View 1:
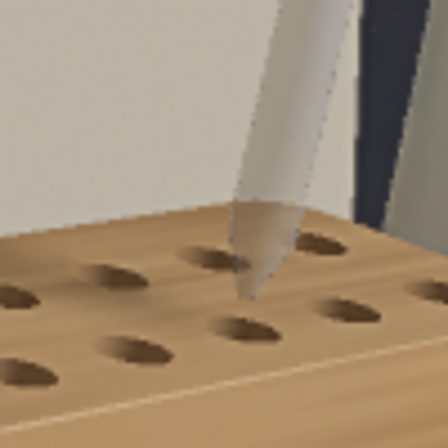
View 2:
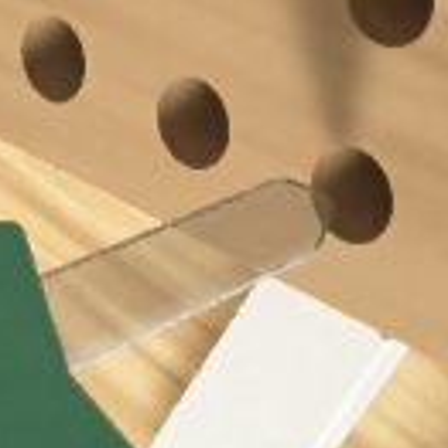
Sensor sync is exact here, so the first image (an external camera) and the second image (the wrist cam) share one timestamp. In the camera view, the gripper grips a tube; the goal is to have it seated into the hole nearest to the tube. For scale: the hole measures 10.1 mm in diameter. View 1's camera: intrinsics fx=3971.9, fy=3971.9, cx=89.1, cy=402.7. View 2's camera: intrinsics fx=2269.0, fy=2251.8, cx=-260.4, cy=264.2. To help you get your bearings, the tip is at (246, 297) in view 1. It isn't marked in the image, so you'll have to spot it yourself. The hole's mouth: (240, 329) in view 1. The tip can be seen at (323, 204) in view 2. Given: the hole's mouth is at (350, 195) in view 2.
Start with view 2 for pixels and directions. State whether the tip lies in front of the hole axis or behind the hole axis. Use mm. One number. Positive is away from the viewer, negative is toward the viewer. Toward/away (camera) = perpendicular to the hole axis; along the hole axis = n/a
0
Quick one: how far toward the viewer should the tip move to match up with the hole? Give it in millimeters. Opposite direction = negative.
0
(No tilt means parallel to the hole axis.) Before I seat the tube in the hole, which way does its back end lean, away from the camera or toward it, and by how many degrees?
Toward the camera, by 12 degrees.
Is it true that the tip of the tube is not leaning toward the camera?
Yes
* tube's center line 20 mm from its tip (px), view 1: (284, 135)
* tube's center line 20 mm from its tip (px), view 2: (219, 250)
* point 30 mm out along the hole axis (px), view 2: (138, 266)
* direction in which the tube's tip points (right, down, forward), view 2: [0.66, -0.23, 0.72]
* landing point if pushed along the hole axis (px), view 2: (350, 195)
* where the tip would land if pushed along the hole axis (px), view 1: (239, 329)
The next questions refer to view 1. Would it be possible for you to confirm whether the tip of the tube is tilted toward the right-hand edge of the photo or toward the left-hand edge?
It is tilted toward the left-hand edge.
